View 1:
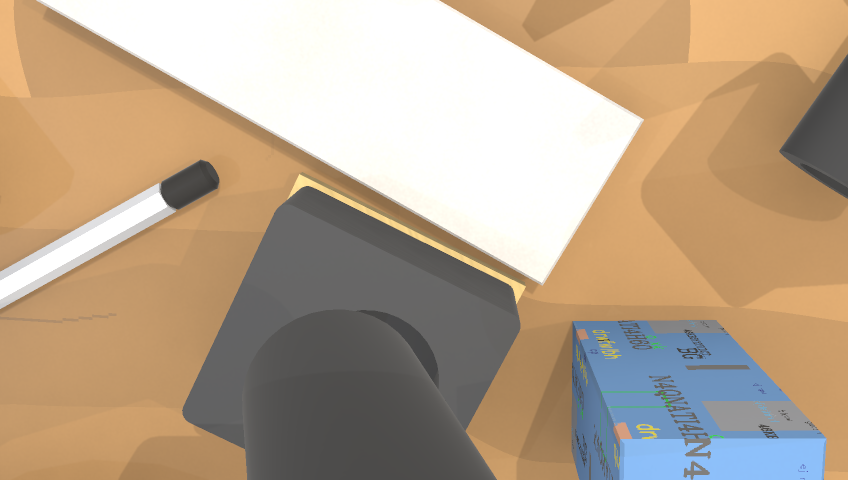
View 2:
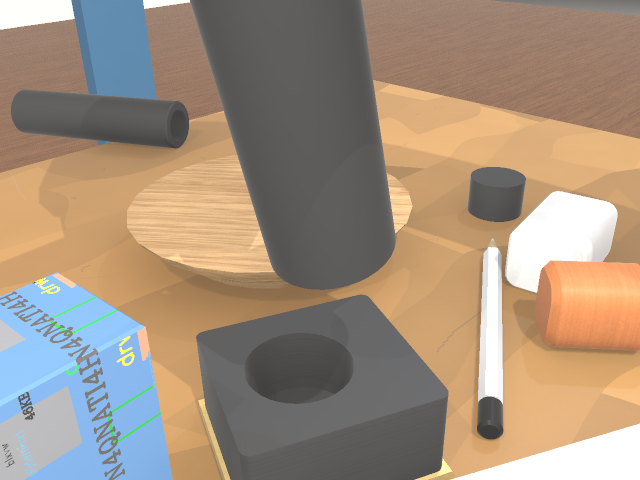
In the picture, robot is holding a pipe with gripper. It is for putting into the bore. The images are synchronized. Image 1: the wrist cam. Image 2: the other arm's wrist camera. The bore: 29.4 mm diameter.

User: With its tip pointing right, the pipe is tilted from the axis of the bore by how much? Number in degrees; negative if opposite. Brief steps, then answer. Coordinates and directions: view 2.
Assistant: Tip at (332, 245)
50 mm back along its center line: (284, 35)
If it were straight, that would be at (329, 16)
The difference has a component of 44.9 px left
At about 5.36 px/mm, that's 44.9 / 5.36 = 8.4 mm
Its rear end leans asin(8.4 / 50) = 10° that way, so its tip points right
Final answer: 10

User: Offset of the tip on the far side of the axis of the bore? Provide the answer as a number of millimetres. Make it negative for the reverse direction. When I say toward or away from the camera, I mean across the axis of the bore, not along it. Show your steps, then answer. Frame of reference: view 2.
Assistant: View 2: tip at (332, 245), bore at (299, 365)
View 1: tip at (334, 397), bore at (367, 379)
Let g be the gap along the axis, d the offset away from view 2's camera, and s the offset to the right in view 2
s ≈ 8.9 mm
In view 2 it looks 26.6 mm out along the axis: 0.78 g + 0.63 d - 0.02 s = 26.6
In view 1 it looks 4.1 mm out along the axis: 0.35 g + 0.81 d - 0.48 s = 4.1
Solving: g = 39.9 mm, d = -6.9 mm
Final answer: -6.9

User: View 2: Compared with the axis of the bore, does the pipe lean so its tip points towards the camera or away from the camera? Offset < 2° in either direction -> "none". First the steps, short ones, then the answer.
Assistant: If it were straight, the pipe would be seen about 62° from end-on
It's seen about 51° from end-on
Its rear end leans 62 - 51 = 11° towards the camera, so its tip points away from the camera
Final answer: Away

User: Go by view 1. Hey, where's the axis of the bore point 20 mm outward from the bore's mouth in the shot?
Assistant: (356, 416)

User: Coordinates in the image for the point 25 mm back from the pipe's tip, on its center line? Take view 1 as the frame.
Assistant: (356, 461)

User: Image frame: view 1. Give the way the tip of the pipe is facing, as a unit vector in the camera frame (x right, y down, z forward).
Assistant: [-0.21, -0.19, 0.96]

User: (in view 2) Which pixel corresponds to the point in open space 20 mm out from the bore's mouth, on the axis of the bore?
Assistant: (296, 302)

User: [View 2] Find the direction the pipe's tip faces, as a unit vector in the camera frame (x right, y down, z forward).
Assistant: [0.18, 0.77, 0.62]

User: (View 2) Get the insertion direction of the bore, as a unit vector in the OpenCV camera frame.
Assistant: [0.02, 0.88, 0.47]

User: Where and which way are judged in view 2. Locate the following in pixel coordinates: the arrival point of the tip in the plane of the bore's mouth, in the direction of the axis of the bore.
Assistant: (333, 381)

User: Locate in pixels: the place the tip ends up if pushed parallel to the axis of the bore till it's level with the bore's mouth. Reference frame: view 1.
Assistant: (360, 326)

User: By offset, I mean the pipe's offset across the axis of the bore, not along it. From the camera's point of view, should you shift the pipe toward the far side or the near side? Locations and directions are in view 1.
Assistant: The far side

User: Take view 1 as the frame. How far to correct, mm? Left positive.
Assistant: -4.6 mm

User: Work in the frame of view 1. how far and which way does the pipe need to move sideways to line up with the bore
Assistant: 4.6 mm right
